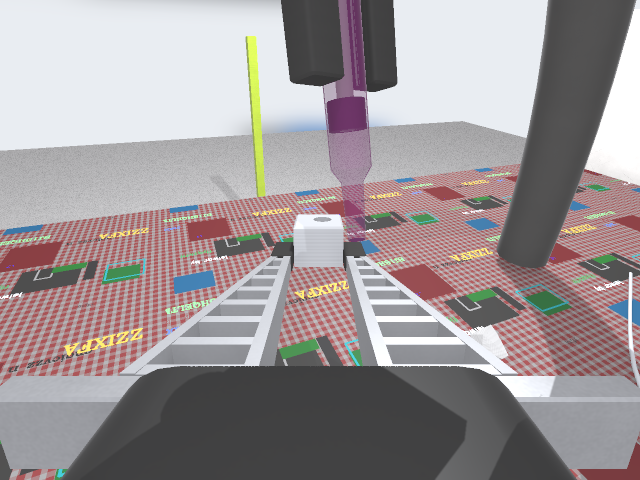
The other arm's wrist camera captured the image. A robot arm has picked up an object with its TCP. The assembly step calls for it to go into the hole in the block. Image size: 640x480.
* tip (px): (356, 239)
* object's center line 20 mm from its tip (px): (349, 149)
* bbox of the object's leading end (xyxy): [348, 237, 365, 241]
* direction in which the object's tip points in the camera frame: [0.10, 0.97, 0.21]
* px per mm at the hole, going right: 2.3
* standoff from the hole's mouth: 14.9 mm
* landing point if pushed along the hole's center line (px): (354, 297)

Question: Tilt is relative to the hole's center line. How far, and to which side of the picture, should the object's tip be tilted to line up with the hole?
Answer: 6° to the left

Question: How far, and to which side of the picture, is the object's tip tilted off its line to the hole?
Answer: 6° to the right

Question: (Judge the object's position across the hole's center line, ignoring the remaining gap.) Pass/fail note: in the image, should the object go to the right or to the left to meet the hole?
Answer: To the left

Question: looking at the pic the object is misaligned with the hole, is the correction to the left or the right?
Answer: to the left

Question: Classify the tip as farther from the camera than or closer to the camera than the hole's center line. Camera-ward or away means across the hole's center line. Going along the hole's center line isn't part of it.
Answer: closer

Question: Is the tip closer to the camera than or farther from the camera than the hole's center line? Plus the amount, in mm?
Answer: 69.6 mm closer

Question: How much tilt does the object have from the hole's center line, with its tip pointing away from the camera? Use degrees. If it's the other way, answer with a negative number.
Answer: -7
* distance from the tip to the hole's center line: 70.4 mm
